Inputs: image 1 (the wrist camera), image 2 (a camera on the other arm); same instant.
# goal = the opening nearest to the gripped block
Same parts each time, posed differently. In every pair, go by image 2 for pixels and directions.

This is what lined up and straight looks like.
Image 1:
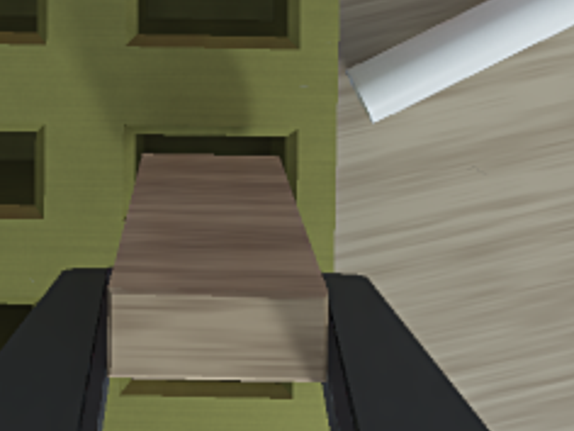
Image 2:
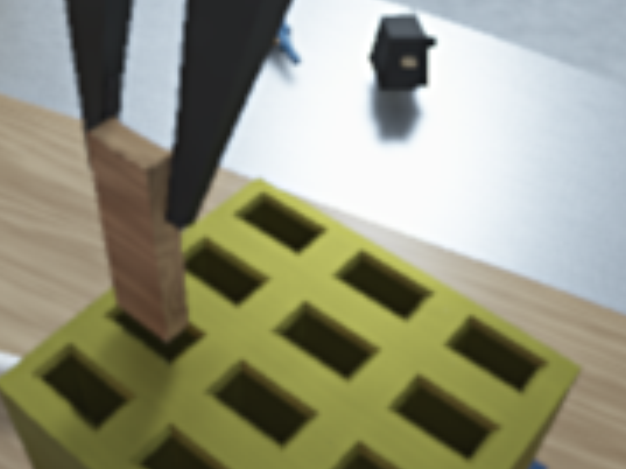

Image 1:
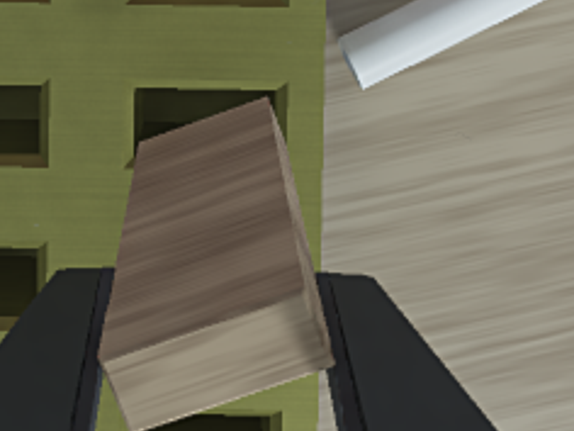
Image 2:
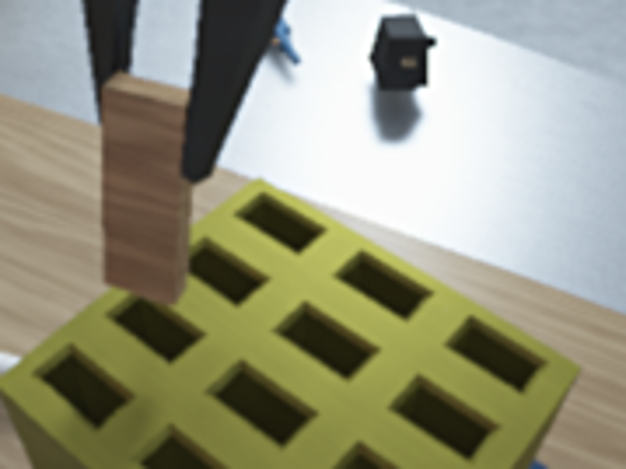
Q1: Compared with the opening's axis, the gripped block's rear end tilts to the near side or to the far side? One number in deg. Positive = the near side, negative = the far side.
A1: -5

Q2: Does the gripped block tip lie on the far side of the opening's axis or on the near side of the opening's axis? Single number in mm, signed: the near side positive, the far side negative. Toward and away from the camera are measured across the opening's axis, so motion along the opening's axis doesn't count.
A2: -1.0

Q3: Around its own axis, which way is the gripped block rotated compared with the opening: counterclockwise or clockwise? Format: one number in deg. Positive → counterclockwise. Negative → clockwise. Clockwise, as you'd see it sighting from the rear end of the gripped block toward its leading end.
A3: 22

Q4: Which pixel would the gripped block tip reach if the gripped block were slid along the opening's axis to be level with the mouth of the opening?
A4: (151, 323)

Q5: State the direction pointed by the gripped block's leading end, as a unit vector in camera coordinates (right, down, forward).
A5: [-0.14, 0.72, 0.68]
